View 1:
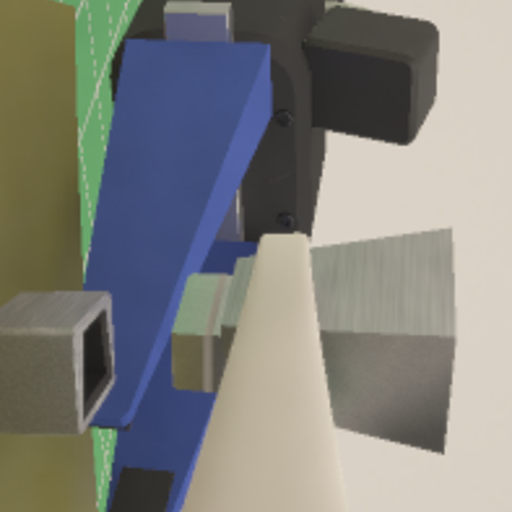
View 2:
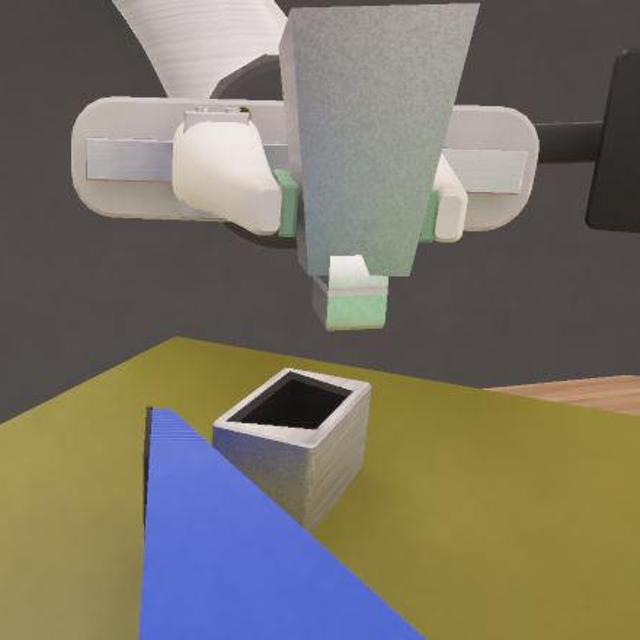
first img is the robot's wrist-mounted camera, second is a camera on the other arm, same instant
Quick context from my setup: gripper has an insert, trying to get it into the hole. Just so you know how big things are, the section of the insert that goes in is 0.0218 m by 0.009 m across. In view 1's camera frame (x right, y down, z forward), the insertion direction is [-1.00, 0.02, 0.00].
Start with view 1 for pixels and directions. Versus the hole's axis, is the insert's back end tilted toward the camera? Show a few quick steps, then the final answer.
If it were straight, the insert would be seen about 83° from end-on
It's seen about 80° from end-on
Its back end leans 83 - 80 = 3° toward the camera, so its tip points away from the camera
Answer: yes
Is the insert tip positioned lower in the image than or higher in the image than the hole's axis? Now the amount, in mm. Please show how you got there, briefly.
Tip at (182, 324), hole at (97, 358)
Gap along the axis ≈ 14.8 mm
Pushed straight in, it lands at (92, 324)
Its miss has a component of 33.7 px up in the image
Scale that way ≈ 6.07 px/mm
Offset = 33.7 / 6.07 = 5.6 mm
Answer: higher, 5.6 mm
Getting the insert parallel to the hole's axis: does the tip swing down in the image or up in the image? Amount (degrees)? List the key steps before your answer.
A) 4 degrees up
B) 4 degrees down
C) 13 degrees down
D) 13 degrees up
Tip at (182, 324)
30 mm back along its center line: (367, 334)
If it were straight, that would be at (367, 321)
The difference has a component of 12.9 px down in the image
At about 6.24 px/mm, that's 12.9 / 6.24 = 2.1 mm
Its back end leans asin(2.1 / 30) = 4° that way, so its tip points up in the image
Answer: B
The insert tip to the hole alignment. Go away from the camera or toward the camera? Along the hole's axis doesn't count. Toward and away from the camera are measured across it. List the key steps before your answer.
View 1: tip at (182, 324), hole at (97, 358)
View 2: tip at (346, 318), hole at (297, 401)
Let g be the gap along the axis, d the offset away from view 1's camera, and s the offset downward in view 1
s ≈ -5.6 mm
In view 1 it looks 13.8 mm out along the axis: 0.98 g + 0.19 d = 13.8
In view 2 it looks 6.8 mm across the axis (right is positive): -0.54 d - 0.84 s = 6.8
Solving: g = 14.8 mm, d = -3.9 mm
Answer: away
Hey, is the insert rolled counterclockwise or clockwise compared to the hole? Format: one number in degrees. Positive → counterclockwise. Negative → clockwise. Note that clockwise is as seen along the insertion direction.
25
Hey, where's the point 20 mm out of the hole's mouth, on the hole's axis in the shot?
(216, 358)
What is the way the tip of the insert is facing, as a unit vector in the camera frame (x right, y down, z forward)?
[-1.00, -0.05, 0.06]
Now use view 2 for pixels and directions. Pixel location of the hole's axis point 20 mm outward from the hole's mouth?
(306, 285)
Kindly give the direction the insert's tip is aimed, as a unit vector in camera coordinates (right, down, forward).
[0.00, 0.96, 0.27]
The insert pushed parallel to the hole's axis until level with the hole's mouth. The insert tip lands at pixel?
(338, 403)
